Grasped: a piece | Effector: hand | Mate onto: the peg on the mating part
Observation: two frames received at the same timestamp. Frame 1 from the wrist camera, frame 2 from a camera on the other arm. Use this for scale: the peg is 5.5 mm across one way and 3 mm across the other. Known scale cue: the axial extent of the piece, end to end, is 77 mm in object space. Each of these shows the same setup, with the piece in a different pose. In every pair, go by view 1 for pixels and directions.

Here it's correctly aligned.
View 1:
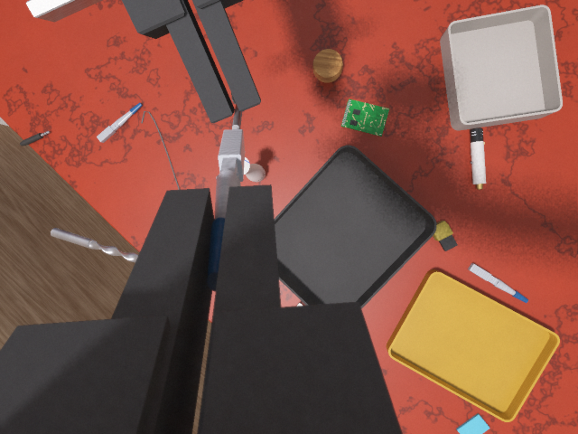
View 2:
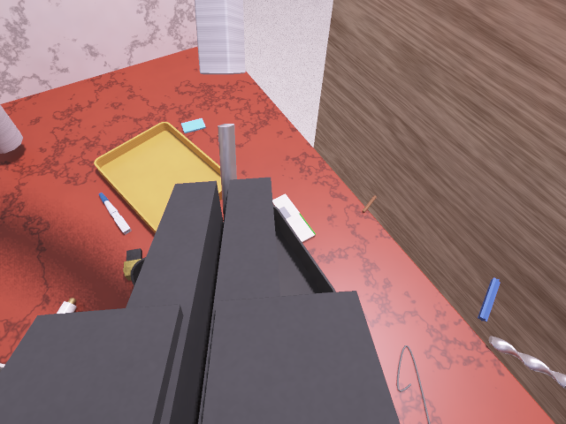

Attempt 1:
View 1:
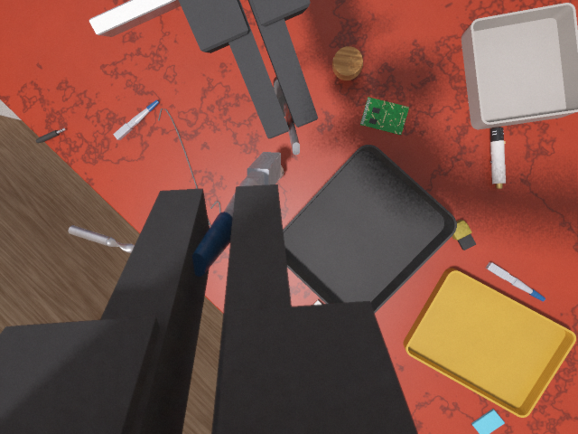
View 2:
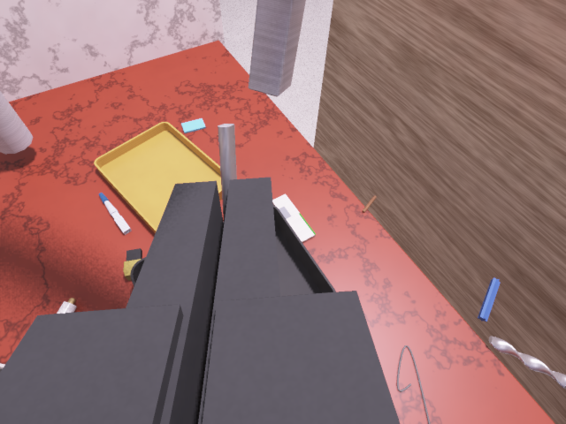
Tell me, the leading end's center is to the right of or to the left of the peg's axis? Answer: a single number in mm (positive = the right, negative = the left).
-11

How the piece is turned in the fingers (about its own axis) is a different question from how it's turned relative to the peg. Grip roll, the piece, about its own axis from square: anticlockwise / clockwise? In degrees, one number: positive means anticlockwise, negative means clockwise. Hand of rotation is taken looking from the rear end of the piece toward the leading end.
-3

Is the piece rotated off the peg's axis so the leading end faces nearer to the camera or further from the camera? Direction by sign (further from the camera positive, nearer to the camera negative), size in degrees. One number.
13

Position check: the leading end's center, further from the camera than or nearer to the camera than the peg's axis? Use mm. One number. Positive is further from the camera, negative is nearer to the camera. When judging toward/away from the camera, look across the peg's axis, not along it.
1
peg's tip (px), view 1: (296, 148)

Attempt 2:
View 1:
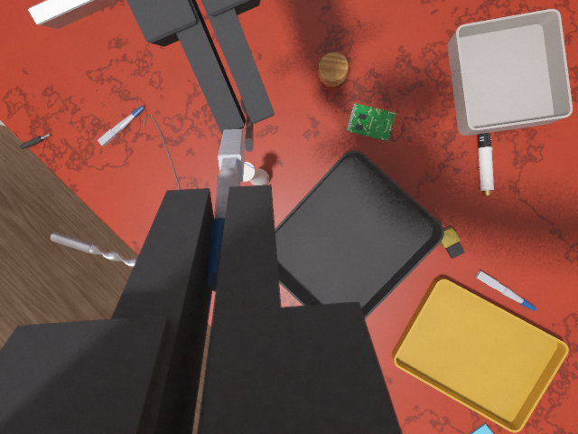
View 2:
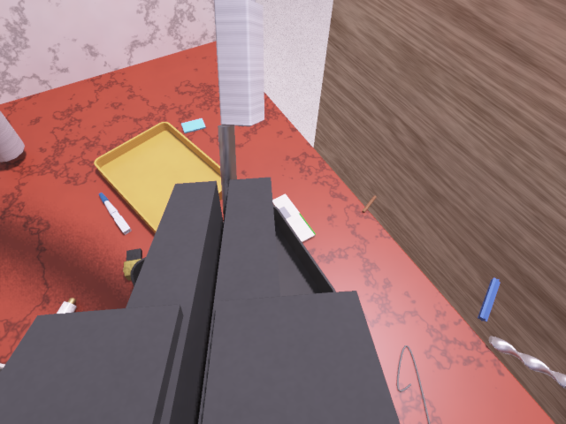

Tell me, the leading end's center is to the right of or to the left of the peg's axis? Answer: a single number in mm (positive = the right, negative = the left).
-6

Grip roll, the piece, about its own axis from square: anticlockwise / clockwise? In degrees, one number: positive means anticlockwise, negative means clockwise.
0

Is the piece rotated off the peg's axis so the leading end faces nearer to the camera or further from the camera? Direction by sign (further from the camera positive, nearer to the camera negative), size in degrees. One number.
0

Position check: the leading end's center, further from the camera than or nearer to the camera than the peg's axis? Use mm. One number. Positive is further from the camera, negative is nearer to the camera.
-1
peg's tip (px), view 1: (249, 145)

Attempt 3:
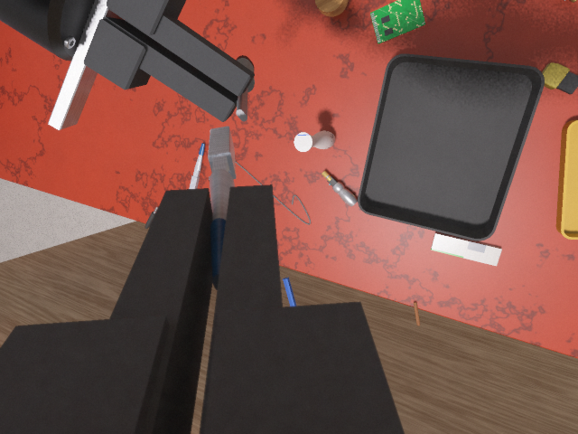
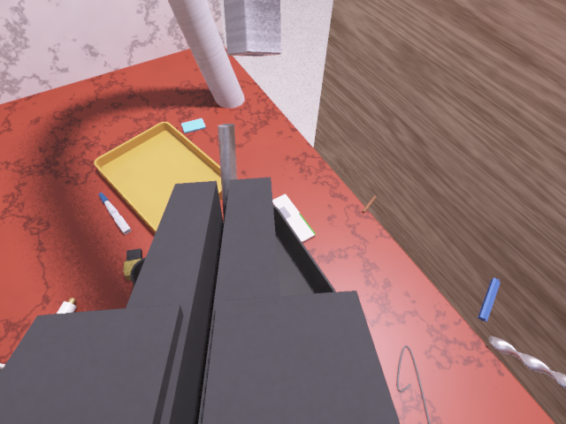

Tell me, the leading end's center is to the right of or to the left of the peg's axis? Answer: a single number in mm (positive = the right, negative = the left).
-6

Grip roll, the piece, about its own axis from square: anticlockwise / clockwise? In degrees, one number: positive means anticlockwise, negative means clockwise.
6

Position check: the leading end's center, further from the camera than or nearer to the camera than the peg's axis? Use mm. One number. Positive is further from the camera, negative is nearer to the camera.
5
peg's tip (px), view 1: (241, 115)

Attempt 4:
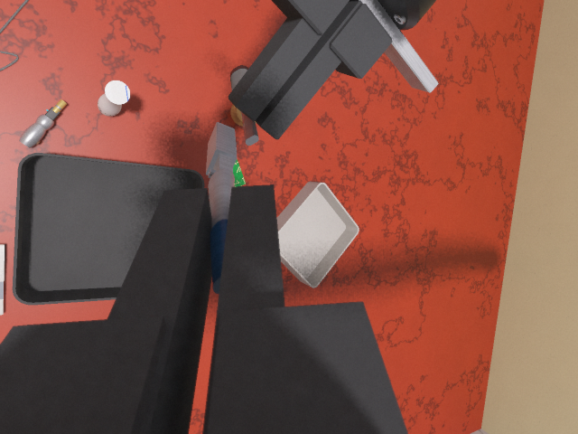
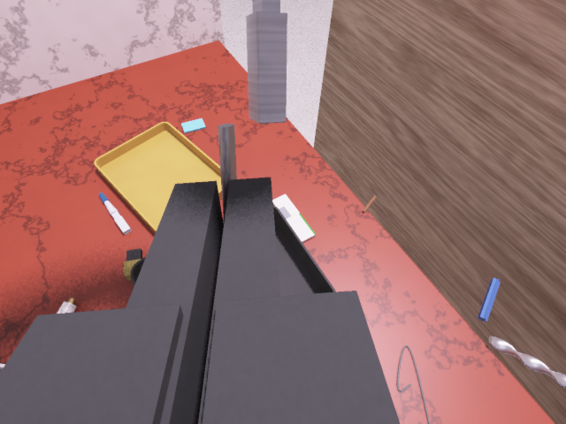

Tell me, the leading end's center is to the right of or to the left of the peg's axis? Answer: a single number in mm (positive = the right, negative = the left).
-11

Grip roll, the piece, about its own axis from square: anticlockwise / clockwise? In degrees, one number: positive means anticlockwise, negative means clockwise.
-28

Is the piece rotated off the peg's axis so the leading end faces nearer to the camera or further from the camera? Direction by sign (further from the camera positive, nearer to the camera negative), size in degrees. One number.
0

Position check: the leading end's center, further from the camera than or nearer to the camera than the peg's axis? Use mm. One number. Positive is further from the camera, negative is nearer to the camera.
-2
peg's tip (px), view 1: (252, 140)

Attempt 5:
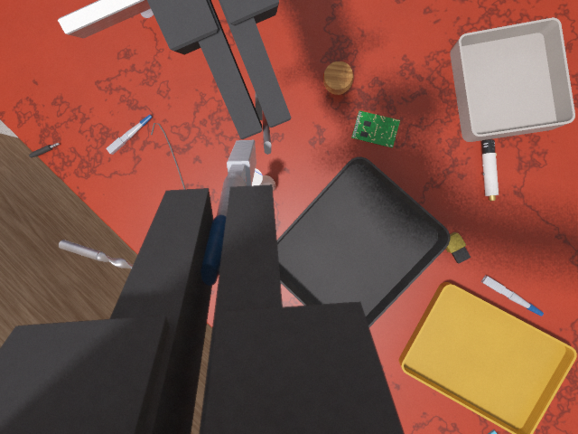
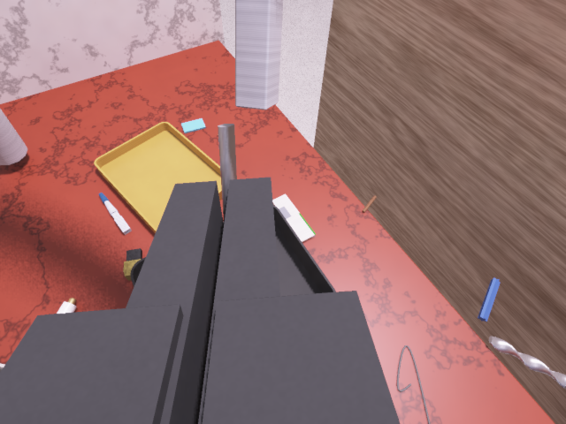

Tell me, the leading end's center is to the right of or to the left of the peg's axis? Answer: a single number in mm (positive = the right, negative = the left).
-8

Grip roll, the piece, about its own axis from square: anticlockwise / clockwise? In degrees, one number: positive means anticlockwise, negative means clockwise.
0

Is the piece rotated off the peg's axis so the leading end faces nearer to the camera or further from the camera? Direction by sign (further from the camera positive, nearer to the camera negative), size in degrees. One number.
3

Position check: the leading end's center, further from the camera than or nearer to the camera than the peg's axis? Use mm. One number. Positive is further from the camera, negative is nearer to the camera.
0
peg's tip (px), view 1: (267, 147)
